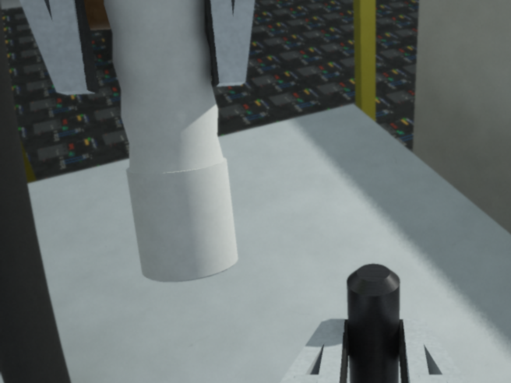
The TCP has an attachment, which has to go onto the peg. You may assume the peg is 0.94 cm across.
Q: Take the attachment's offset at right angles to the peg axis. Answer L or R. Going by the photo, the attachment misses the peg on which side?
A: L
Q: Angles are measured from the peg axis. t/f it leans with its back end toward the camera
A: false
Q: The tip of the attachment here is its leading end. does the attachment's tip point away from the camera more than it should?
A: no
